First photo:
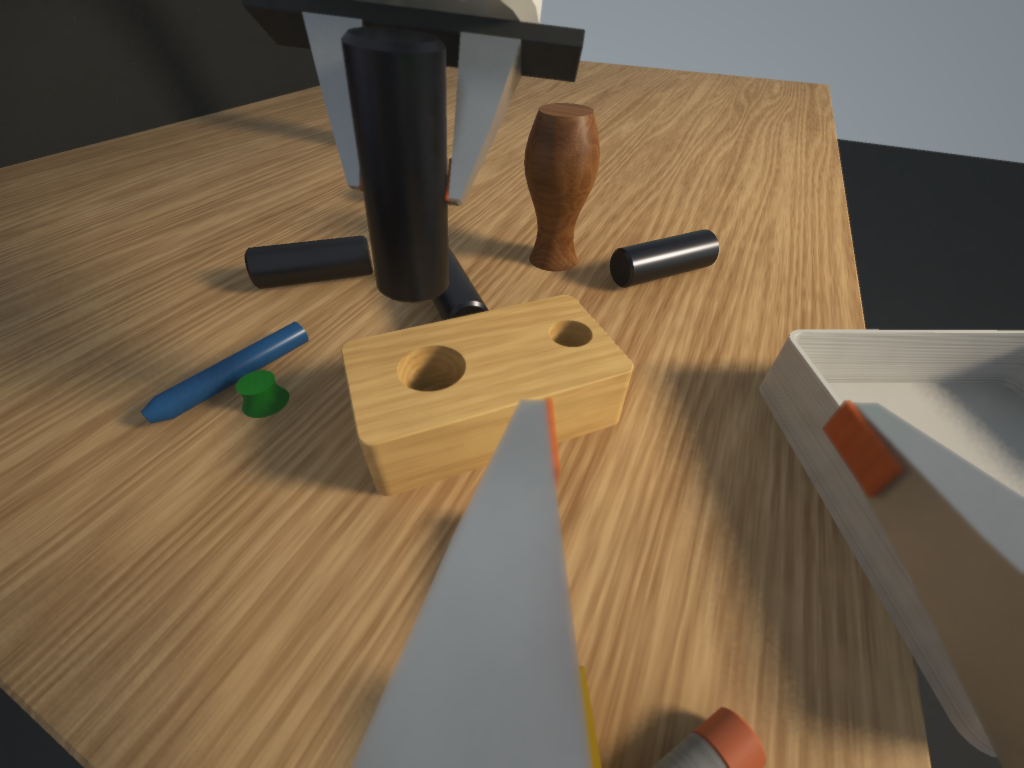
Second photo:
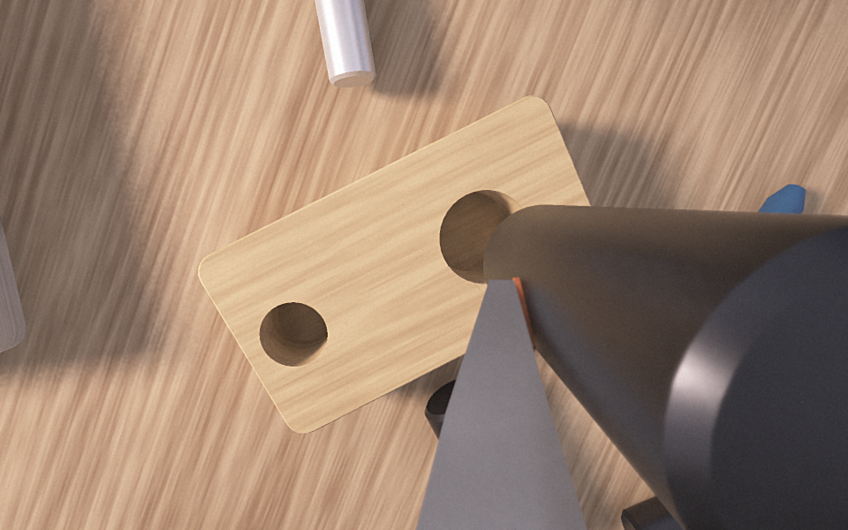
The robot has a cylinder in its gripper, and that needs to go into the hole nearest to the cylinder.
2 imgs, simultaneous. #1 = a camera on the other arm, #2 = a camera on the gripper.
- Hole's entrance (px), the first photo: [431, 367]
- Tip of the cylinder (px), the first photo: [413, 285]
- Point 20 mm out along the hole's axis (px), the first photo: [426, 335]
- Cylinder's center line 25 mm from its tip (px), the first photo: [409, 230]
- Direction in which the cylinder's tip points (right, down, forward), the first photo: [-0.09, 0.71, 0.70]
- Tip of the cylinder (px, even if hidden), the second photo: [539, 262]
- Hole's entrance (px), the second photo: [485, 237]
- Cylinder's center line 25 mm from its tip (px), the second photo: [574, 280]
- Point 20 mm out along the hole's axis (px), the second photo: [501, 243]
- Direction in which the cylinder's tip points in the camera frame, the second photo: [-0.02, -0.14, 0.99]
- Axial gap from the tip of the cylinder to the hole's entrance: 44.1 mm
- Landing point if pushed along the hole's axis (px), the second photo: [495, 245]
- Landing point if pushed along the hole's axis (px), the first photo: [425, 363]
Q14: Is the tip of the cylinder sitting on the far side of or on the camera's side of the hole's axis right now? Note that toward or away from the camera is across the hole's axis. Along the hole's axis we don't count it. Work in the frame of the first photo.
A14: Far side
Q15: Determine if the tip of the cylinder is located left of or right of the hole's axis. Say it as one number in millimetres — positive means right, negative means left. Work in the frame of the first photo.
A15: -2.5
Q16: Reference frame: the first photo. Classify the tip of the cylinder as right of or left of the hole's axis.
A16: Left
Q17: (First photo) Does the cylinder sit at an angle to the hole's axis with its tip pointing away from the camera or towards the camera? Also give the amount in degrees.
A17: 1.3° away
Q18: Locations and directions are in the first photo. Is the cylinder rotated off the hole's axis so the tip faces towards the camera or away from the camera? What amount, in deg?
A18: 1.3° away
